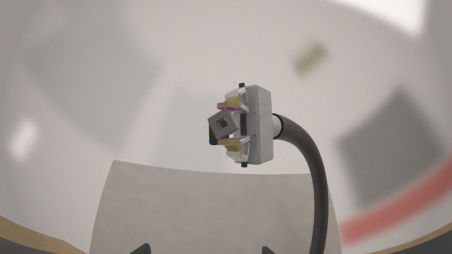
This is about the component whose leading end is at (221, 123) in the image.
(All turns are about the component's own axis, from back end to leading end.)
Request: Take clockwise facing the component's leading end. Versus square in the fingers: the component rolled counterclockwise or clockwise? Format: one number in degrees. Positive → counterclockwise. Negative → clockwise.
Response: 27
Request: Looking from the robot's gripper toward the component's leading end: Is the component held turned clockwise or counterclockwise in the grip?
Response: Clockwise
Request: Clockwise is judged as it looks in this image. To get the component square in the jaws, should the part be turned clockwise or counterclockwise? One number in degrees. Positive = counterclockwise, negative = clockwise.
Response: -27
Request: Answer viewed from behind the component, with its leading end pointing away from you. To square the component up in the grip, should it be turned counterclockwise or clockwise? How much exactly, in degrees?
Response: Counterclockwise, 27 degrees
